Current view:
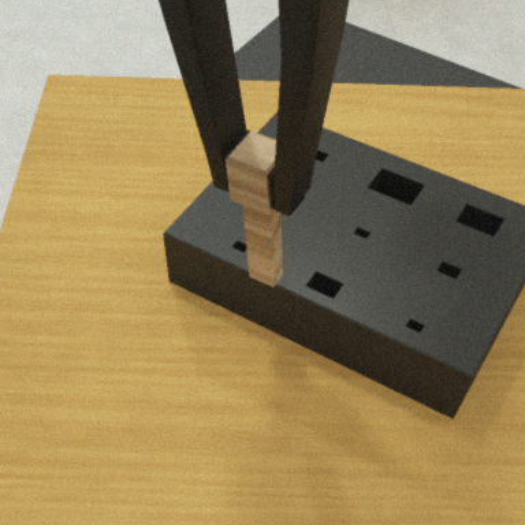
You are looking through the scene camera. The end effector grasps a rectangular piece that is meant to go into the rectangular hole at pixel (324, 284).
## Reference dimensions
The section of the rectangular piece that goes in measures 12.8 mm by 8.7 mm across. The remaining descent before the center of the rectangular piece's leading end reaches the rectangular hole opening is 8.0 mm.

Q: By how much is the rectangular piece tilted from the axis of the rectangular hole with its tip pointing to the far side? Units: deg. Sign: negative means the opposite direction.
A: 2.1

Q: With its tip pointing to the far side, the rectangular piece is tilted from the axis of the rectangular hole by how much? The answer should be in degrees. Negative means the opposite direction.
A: 2.1
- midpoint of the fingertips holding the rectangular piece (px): (262, 186)
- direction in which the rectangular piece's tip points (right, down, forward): [0.06, 0.52, 0.85]
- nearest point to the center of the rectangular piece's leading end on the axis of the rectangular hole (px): (326, 273)
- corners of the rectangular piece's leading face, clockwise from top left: (259, 263), (283, 274), (273, 287), (249, 276)

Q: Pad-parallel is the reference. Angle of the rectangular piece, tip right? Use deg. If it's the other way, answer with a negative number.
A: 0.0

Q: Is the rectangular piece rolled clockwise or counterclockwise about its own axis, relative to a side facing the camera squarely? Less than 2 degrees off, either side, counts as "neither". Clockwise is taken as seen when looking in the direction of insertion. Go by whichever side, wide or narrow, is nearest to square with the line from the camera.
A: clockwise
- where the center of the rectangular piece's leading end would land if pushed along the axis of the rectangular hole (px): (265, 286)
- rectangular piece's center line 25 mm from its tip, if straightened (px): (267, 236)

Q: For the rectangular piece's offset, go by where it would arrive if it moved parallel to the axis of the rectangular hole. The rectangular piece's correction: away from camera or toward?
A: Away from the camera.

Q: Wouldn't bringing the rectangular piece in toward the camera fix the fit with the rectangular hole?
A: No
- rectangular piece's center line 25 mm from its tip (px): (263, 237)
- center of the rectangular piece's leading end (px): (266, 275)
